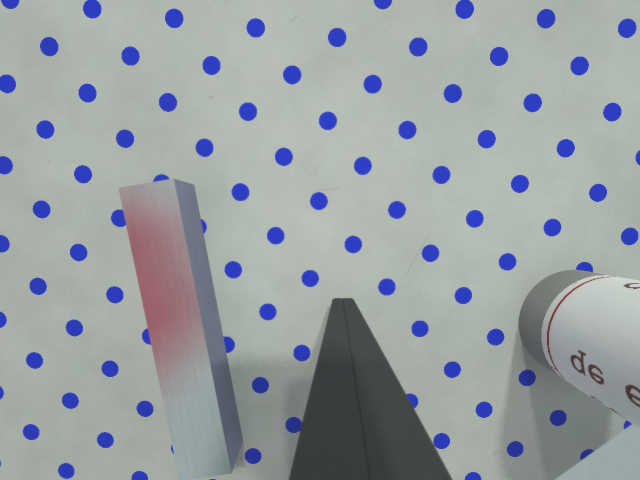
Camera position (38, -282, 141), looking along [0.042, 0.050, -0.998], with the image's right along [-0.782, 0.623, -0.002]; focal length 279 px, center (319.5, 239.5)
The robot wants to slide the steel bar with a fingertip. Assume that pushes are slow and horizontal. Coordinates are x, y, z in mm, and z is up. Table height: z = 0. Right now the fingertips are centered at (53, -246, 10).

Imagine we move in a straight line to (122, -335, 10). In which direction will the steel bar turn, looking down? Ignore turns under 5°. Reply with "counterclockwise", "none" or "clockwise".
counterclockwise
